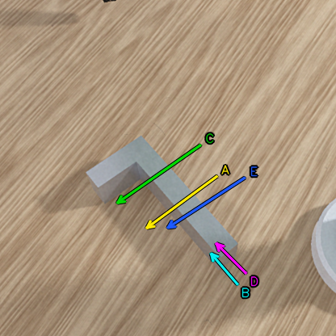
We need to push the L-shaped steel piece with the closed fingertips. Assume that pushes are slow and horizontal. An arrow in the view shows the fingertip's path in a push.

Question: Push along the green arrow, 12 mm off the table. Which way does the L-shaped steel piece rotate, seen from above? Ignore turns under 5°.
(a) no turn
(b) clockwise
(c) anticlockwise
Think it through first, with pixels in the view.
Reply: The push goes from [200, 145] to [117, 202].
In the view, it goes mostly left.
The center of mass is at [163, 195].
The push's line passes above the center of mass.
Pushing left, above the center of mass, turns it counterclockwise.
Answer: c
